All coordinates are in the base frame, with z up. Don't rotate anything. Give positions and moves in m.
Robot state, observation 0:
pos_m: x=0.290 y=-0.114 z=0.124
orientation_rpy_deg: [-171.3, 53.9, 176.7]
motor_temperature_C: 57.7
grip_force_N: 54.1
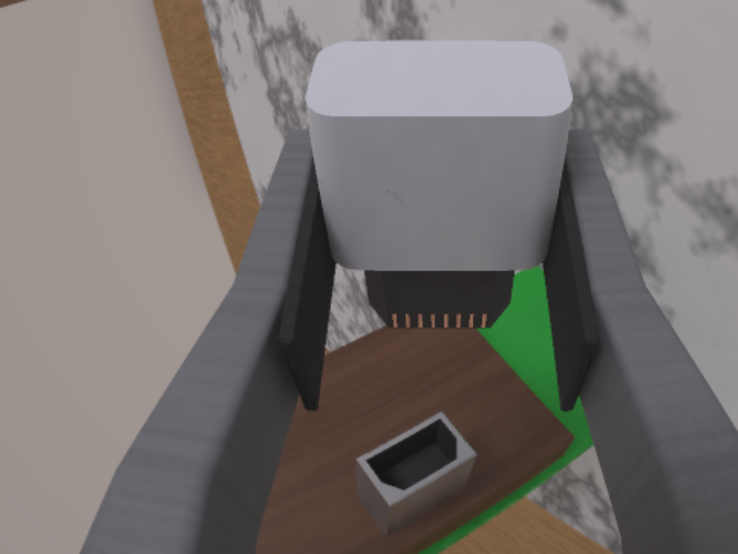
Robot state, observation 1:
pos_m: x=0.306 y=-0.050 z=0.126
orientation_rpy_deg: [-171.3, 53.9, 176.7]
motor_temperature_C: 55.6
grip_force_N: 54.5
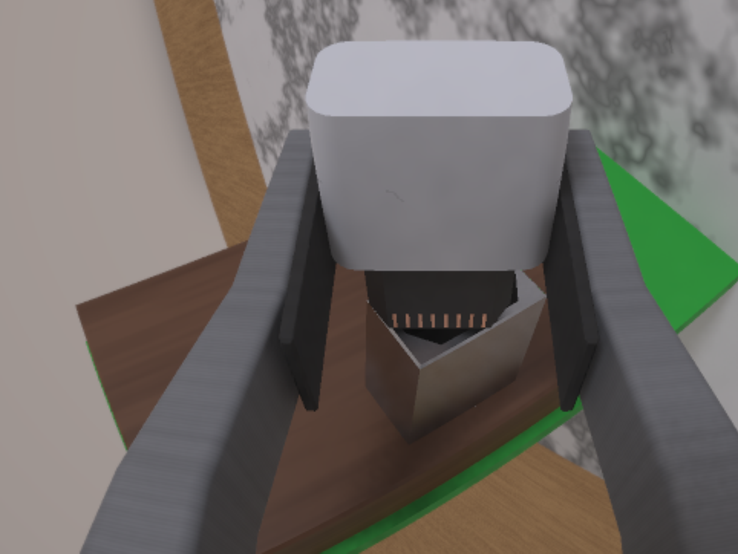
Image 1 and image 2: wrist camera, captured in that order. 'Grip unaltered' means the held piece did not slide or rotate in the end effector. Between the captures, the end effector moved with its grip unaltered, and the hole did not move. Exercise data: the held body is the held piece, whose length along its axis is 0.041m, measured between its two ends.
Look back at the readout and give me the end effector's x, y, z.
x=0.306 y=-0.050 z=0.126

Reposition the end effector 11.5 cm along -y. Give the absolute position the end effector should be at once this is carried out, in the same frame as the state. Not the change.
x=0.306 y=-0.165 z=0.126

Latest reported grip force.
54.5 N
